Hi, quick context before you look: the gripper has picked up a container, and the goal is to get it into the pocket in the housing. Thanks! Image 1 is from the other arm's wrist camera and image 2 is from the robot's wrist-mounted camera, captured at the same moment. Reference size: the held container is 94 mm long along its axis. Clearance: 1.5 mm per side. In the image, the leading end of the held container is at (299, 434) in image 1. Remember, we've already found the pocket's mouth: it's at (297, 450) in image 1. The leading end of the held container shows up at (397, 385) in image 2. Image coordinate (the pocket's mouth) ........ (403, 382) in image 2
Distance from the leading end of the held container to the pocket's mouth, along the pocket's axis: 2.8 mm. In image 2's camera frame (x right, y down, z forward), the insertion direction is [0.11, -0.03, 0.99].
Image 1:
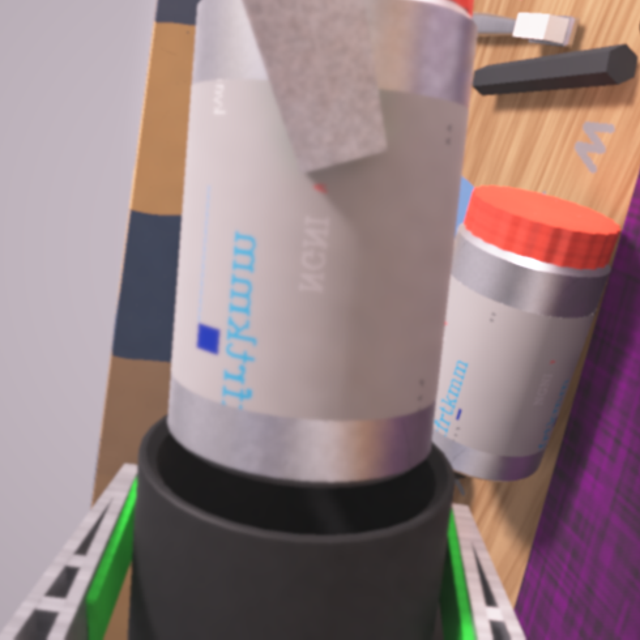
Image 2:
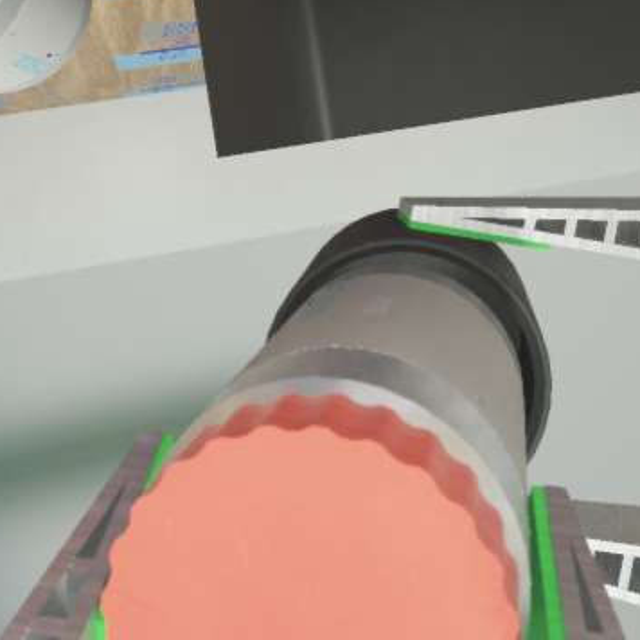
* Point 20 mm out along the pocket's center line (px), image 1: (307, 353)
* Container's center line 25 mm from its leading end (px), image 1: (310, 310)
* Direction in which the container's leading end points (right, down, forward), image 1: [-0.09, 0.99, 0.10]
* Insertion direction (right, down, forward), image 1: [-0.09, 0.98, 0.17]
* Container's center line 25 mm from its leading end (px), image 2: (381, 427)
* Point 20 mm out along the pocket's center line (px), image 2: (399, 415)
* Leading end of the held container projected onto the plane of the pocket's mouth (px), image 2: (397, 381)
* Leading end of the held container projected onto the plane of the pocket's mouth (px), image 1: (297, 447)

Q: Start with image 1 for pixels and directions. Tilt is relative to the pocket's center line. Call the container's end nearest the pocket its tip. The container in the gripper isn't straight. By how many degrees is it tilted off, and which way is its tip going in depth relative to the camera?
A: 4°, tip toward the camera

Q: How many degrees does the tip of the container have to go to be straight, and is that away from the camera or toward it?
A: 4°, away from the camera
